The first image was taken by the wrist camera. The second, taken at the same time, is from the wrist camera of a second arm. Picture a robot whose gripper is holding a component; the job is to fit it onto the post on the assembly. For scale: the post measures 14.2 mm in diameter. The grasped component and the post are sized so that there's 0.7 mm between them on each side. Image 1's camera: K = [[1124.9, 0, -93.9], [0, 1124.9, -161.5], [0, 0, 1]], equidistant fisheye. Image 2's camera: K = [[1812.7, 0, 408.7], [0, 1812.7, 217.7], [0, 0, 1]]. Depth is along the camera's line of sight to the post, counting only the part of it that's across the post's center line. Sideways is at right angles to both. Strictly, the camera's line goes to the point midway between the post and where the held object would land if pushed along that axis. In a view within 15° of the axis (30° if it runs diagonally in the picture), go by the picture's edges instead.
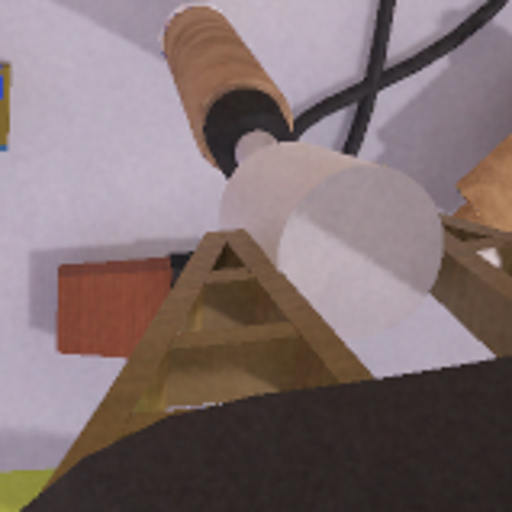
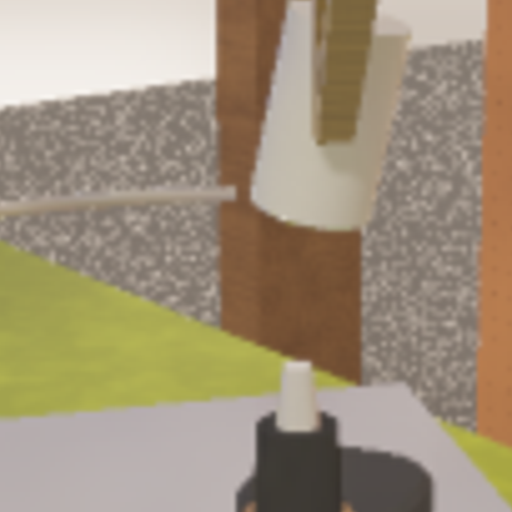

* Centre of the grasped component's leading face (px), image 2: [310, 208]
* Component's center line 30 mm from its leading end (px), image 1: [362, 252]
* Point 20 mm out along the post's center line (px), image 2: [297, 240]
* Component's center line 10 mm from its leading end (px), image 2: [323, 146]
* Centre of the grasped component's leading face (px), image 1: [287, 211]
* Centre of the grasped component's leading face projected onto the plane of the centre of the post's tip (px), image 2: [310, 361]
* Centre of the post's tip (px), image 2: [297, 364]
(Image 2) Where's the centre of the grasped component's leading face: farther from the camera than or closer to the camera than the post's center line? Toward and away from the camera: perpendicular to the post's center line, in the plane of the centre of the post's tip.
Farther
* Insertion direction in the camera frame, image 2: [-0.01, 0.97, 0.26]
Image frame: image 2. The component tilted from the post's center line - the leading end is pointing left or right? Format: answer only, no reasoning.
Left
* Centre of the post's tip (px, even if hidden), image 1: [266, 170]
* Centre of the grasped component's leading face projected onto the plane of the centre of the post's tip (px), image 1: [259, 156]
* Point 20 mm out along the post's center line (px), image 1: [289, 215]
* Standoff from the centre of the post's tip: 24.6 mm
